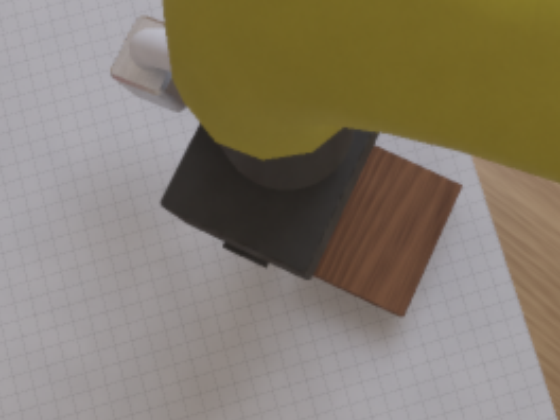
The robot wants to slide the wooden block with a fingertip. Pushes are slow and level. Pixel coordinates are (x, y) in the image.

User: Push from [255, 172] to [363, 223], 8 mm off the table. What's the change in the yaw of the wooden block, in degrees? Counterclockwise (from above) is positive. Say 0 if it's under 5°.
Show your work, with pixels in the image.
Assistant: In the image, it goes mostly right.
The center of mass is at [383, 230].
The push's line passes through the center of mass.
Pushing right, through the center of mass, slides it with almost no turn.
Answer: 0
